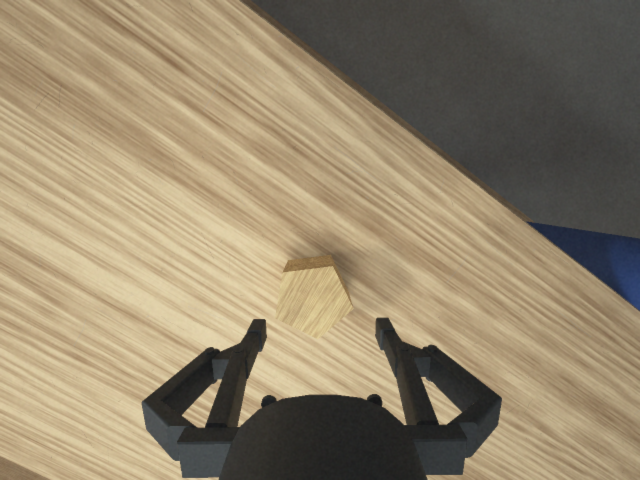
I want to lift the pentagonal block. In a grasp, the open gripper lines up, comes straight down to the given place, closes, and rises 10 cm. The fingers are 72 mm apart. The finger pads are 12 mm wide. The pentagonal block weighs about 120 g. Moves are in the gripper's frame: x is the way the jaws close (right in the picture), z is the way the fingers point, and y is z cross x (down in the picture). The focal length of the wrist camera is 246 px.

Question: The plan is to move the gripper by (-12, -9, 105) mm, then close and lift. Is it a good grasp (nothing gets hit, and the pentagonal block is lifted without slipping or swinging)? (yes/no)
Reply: yes

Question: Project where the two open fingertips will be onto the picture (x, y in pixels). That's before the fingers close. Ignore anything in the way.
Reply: (275, 266) and (342, 265)

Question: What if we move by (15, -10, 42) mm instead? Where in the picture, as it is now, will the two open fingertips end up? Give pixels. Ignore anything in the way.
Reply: (294, 288) and (382, 287)

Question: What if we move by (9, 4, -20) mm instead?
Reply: (274, 352) and (397, 351)

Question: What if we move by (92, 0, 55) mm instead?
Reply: (383, 293) and (465, 292)

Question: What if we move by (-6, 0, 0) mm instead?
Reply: (257, 328) and (366, 327)

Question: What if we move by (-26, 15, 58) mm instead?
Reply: (252, 308) and (332, 307)

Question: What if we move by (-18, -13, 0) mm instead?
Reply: (238, 310) and (348, 309)

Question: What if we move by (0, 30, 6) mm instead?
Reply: (270, 363) and (372, 361)

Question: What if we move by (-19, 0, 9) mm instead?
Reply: (242, 322) and (345, 321)
